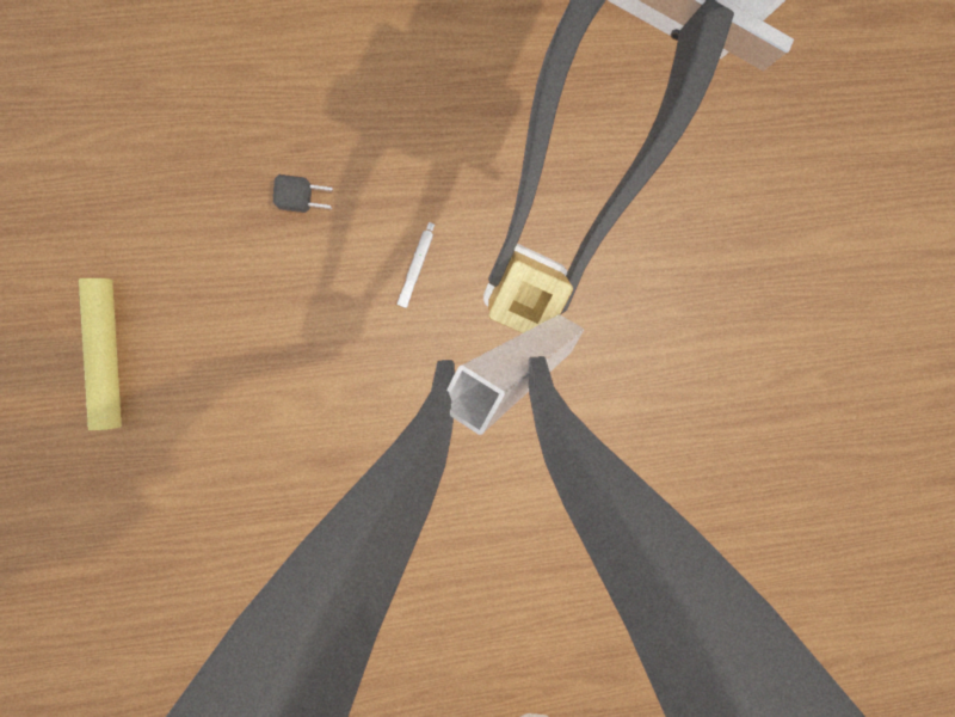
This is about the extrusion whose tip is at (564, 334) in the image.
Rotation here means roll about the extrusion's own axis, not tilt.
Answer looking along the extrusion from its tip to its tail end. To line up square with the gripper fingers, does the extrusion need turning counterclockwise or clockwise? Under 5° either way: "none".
Clockwise

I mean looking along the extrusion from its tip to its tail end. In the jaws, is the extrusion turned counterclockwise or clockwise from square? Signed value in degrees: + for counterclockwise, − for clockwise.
30

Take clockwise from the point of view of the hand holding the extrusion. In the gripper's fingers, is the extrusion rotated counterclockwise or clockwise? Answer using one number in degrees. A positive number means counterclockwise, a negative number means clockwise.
-30

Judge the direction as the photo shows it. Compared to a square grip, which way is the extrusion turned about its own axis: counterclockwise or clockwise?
Clockwise
